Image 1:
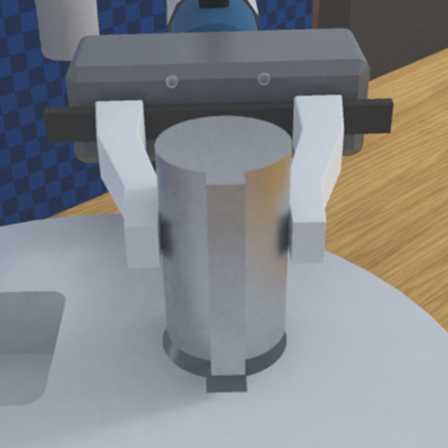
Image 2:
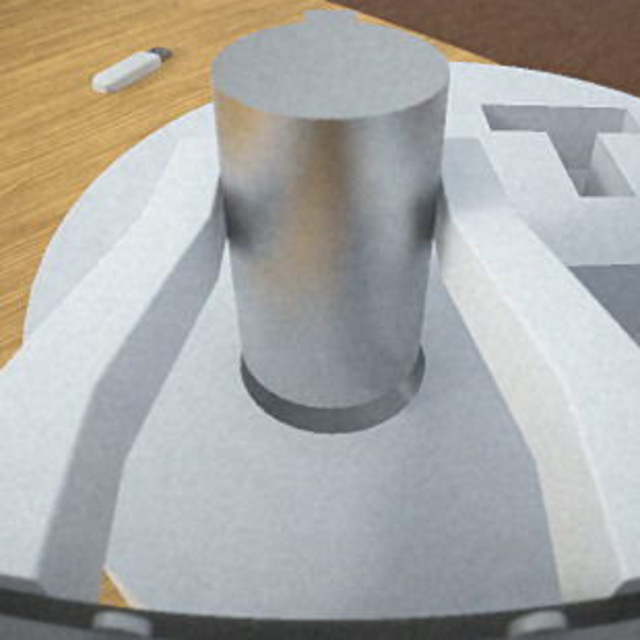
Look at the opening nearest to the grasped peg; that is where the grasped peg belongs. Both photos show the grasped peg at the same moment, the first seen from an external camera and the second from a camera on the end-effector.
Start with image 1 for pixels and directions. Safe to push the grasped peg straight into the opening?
Yes. It's lined up and straight, so push it straight in.
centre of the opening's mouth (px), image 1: (224, 338)
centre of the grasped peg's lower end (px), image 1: (225, 323)
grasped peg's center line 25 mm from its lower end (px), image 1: (224, 257)
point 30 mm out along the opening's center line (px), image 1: (223, 260)
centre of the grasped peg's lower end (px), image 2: (330, 337)
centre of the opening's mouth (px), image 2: (332, 358)
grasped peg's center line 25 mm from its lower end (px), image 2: (330, 246)
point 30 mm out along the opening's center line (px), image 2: (332, 254)
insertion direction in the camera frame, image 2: [0.00, 0.83, 0.56]
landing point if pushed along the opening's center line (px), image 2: (330, 356)
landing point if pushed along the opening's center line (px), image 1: (226, 339)
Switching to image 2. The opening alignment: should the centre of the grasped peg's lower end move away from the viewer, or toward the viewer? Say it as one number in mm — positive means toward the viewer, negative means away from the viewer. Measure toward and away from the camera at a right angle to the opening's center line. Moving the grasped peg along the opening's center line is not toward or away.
0.6
